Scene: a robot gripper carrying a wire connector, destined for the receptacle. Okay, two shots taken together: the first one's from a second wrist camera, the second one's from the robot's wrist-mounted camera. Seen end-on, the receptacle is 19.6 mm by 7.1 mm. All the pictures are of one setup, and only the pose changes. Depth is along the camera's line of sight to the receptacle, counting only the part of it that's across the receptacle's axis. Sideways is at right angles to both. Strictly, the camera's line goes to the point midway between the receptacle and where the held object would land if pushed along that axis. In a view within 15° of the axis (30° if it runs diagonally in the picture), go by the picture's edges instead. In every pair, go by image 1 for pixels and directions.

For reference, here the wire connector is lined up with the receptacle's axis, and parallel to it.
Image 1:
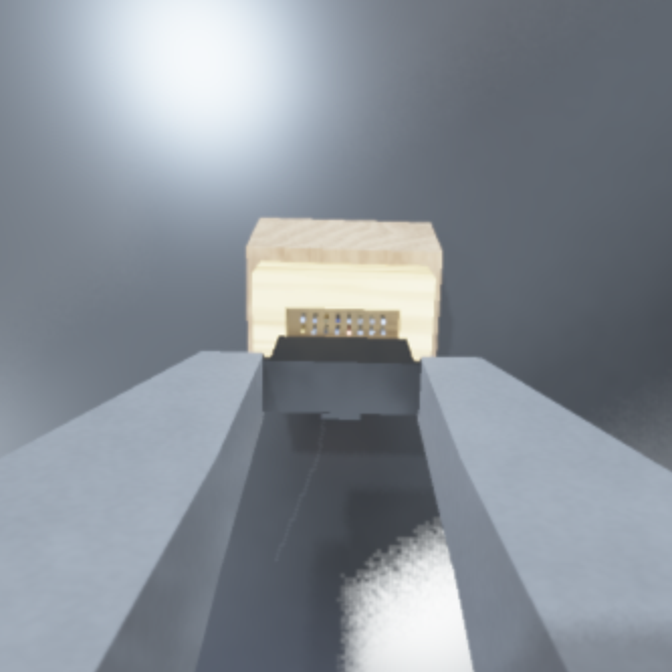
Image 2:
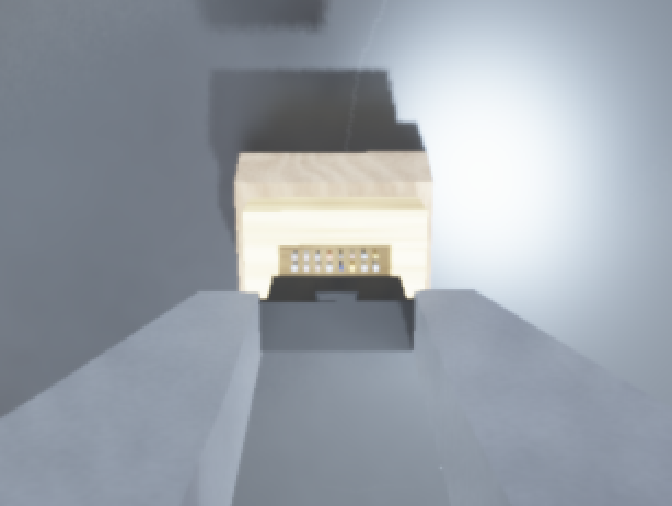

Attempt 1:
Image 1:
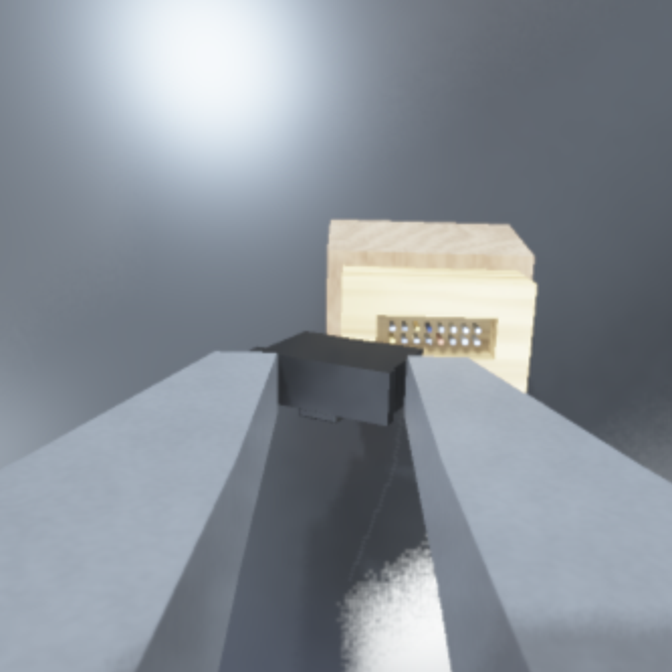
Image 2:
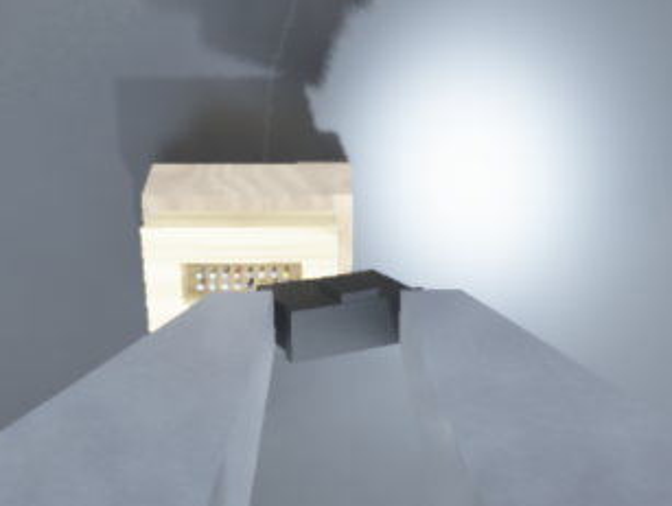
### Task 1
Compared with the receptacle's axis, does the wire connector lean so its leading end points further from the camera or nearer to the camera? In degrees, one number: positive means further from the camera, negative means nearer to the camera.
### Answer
8
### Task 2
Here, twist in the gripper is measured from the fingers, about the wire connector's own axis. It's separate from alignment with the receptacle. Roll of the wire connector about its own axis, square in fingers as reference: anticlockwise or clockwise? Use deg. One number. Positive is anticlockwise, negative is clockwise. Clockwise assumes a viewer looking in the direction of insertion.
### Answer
0

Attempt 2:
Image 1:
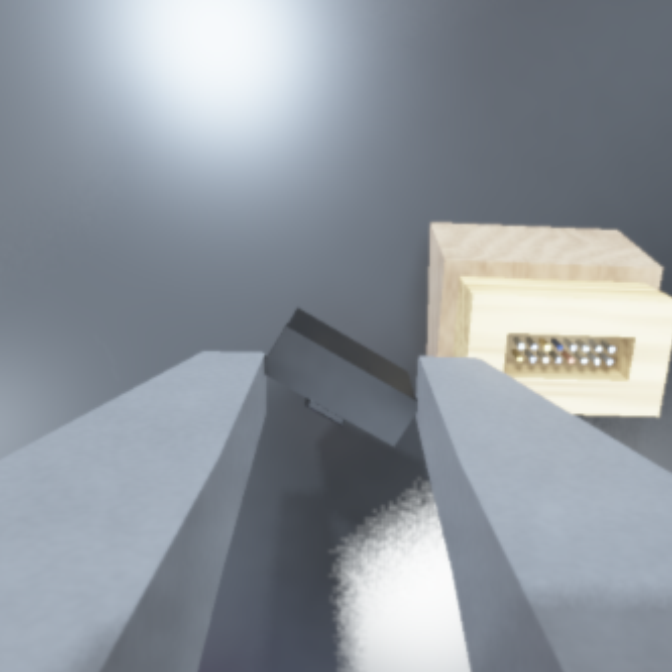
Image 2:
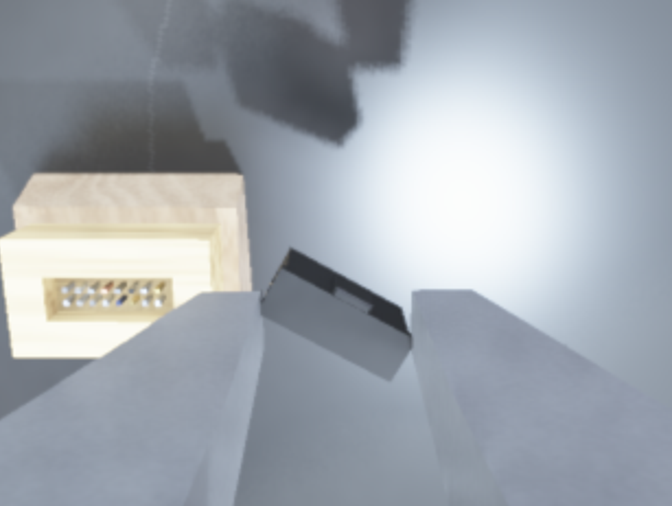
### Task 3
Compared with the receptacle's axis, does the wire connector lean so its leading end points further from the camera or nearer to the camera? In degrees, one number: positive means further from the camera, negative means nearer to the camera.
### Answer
2
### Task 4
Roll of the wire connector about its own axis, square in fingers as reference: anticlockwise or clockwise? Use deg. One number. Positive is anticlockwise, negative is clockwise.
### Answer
-30
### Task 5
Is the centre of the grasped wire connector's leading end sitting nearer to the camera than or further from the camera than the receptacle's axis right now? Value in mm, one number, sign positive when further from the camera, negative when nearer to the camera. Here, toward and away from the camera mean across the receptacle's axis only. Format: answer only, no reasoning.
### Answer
-15.7

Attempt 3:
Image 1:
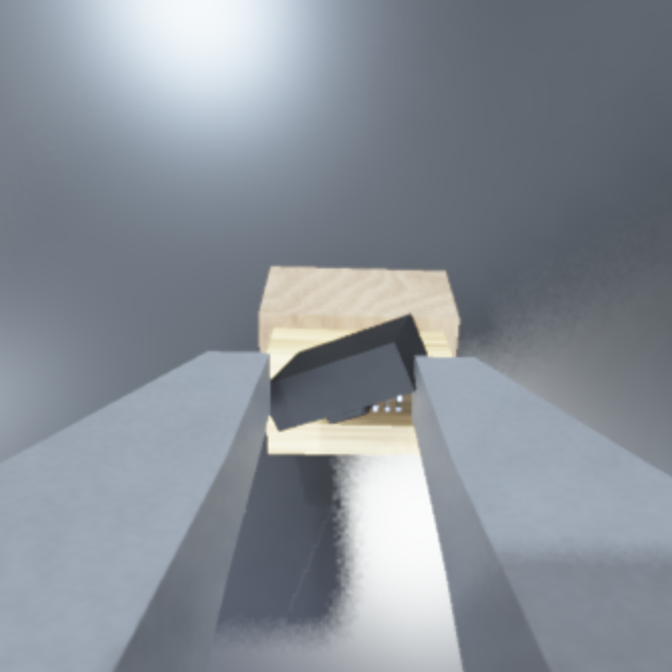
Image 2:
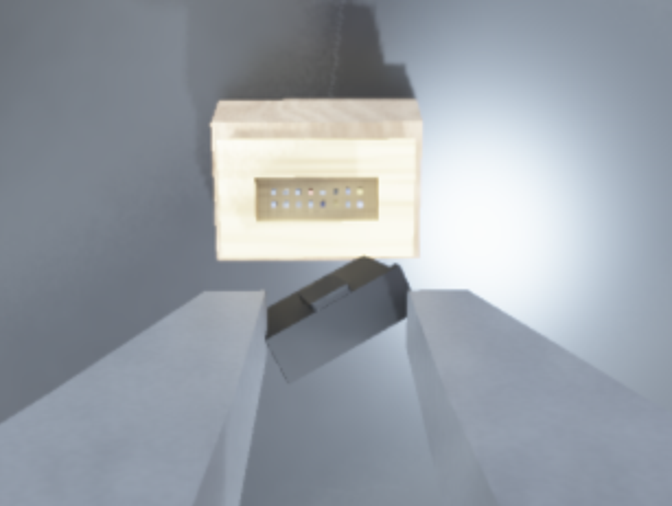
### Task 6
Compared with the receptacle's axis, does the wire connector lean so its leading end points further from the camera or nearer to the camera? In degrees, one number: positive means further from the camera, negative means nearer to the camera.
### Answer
1
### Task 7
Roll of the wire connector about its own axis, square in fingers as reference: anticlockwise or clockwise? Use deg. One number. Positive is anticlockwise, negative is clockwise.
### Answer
26
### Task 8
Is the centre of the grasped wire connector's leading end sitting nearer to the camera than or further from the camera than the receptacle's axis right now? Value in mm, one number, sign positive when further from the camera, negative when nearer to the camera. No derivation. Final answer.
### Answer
-14.2

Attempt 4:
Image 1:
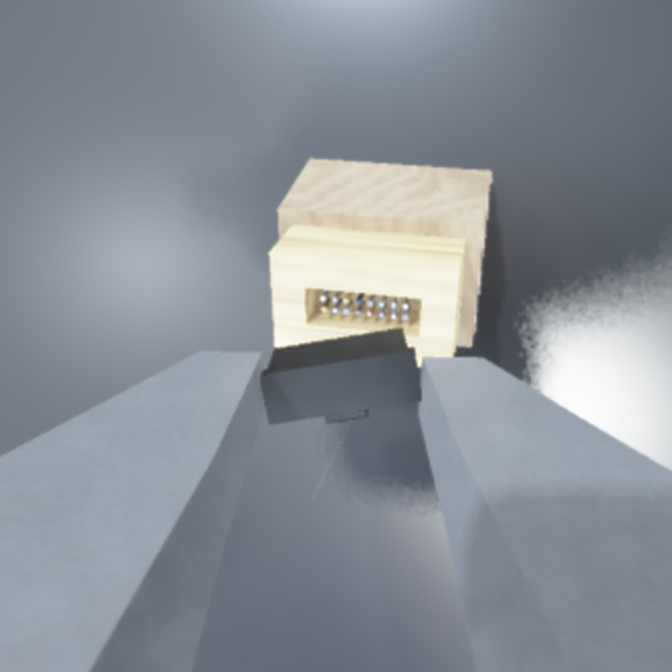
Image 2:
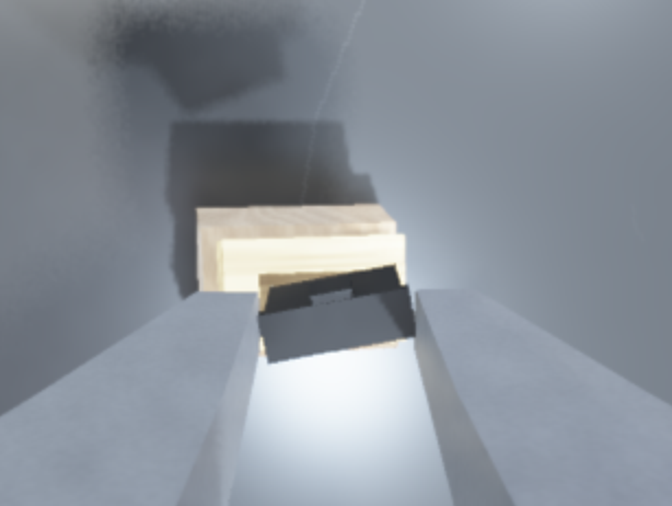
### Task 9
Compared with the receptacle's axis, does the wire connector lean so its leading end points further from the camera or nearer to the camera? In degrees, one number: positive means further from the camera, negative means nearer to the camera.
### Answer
18
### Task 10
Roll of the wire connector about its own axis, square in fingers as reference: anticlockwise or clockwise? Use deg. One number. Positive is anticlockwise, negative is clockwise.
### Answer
11
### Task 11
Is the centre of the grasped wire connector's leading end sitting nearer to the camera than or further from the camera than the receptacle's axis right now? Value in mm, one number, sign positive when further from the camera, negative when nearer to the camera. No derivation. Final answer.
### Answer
0.2
